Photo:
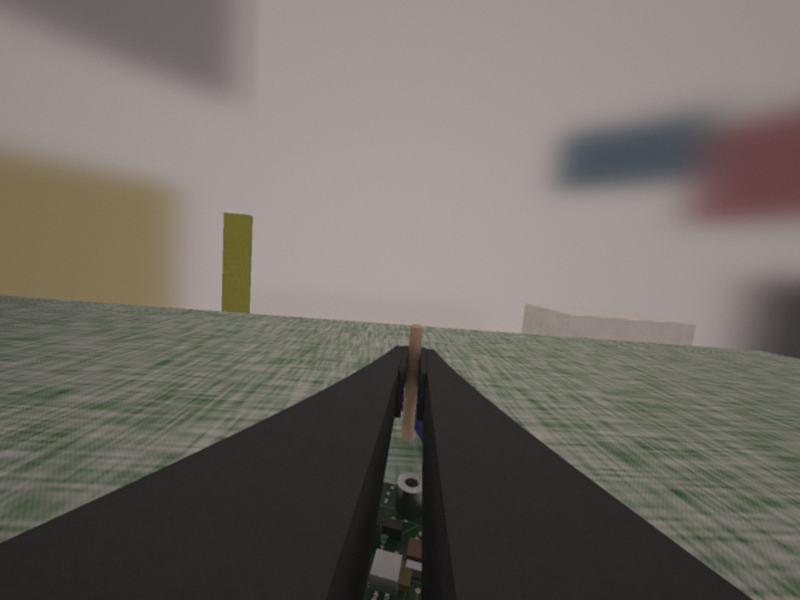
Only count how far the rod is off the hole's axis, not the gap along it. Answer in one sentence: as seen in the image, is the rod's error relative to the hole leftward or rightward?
Its error is leftward.

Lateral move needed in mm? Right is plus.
4 mm

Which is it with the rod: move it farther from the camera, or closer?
Move it farther from the camera, 5 mm.

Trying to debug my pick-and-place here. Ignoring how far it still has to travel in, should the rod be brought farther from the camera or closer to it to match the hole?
Farther
